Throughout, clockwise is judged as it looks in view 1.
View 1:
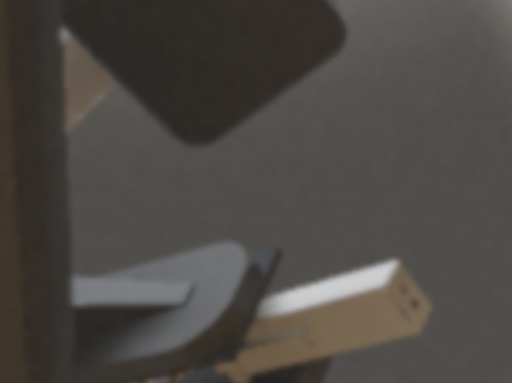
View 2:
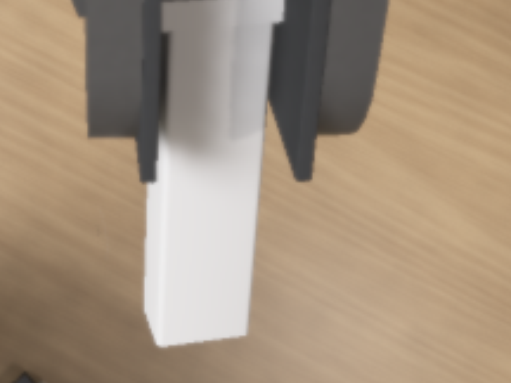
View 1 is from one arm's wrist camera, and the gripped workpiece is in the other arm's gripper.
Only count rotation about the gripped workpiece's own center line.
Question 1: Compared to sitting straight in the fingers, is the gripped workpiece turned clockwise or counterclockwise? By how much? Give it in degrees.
10° clockwise

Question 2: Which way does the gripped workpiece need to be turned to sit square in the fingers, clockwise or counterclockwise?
Counterclockwise
